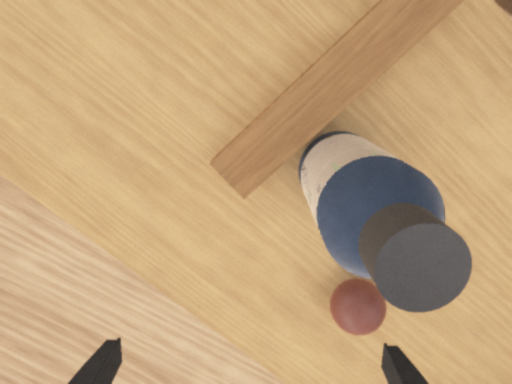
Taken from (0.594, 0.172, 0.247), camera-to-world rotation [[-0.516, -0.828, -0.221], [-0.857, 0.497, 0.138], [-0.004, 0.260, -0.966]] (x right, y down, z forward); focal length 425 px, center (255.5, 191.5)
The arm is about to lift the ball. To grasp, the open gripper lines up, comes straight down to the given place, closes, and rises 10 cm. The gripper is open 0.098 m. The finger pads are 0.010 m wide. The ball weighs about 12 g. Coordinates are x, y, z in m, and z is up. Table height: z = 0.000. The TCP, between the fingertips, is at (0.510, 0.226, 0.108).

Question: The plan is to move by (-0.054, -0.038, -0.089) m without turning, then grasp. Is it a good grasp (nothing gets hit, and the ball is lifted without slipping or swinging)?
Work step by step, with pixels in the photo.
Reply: Open fingertips: (273, 296) and (438, 300)
Their height above the table: 0.019 m
Way in: clear.
The fingers overlap it by 0.014 m from their tips.
Width at the pads: 0.032 m
Once gripped, the pads press on it about 10° from head-on.
Weight: about 12 g
Center of mass: (357, 306), 0.007 m horizontally from the middle of where it's gripped
The pads can hold that.
Answer: Yes.

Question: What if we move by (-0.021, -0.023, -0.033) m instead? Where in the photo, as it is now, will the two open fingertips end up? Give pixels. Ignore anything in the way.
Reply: (212, 316) and (427, 320)

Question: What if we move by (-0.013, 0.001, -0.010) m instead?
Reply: (147, 359) and (388, 364)

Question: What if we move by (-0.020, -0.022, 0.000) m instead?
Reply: (200, 362) and (459, 368)

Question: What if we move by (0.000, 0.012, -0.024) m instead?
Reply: (115, 328) and (341, 333)

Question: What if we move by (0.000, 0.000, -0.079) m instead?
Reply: (165, 261) and (341, 265)
